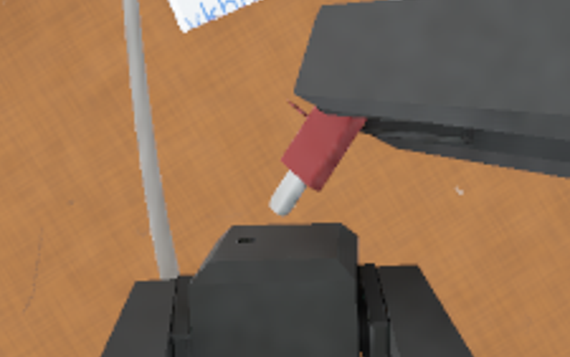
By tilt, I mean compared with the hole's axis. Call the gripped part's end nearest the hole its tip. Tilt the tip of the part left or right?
Right
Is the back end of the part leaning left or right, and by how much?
Right, 35°
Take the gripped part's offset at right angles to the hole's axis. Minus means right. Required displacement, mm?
4.0 mm
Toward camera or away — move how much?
3.9 mm away from the camera.
